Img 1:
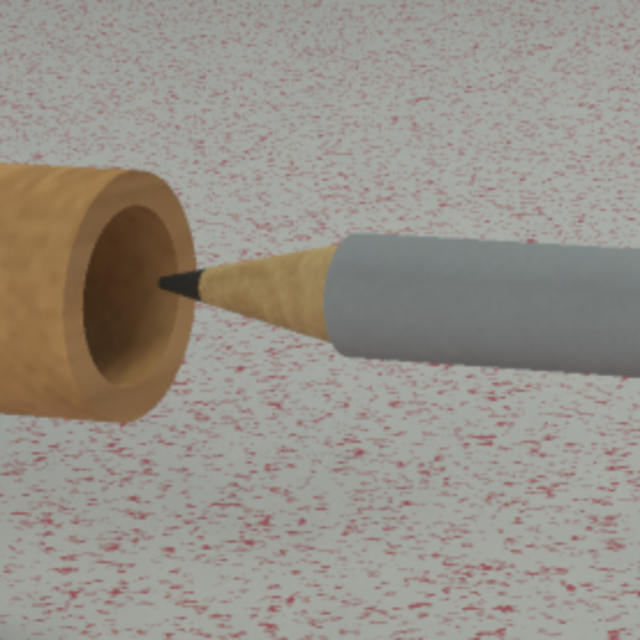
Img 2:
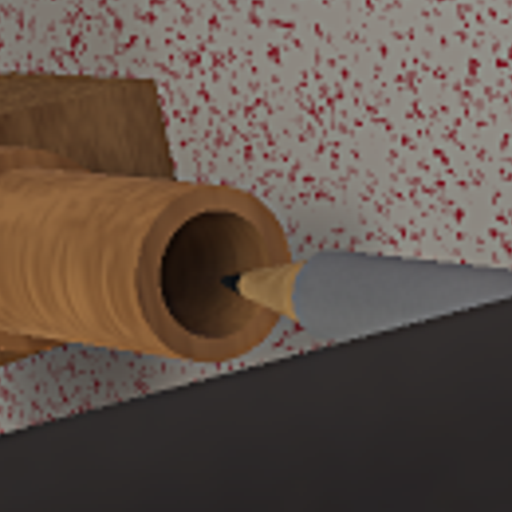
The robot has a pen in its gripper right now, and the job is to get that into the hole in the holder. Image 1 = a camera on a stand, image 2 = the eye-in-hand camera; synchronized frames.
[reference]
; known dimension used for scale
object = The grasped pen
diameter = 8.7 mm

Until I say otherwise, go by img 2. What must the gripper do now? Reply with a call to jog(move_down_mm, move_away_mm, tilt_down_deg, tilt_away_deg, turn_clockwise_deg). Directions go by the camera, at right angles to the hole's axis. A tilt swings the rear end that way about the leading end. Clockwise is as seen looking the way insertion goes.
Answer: jog(-0.6, 1.0, 0, 0, 0)
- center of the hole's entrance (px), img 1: (131, 296)
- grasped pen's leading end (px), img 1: (161, 282)
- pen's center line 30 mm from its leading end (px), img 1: (544, 307)
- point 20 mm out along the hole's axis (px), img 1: (382, 312)
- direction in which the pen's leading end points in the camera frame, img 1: [-0.94, -0.03, 0.34]
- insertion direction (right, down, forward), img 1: [-0.94, -0.03, 0.34]
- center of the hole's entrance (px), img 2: (217, 274)
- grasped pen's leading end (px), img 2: (224, 281)
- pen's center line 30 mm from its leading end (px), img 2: (438, 308)
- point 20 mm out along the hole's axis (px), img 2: (354, 291)
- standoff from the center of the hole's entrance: 3 mm
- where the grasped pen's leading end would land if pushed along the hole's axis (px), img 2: (207, 279)
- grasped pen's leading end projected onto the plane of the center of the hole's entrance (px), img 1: (130, 280)
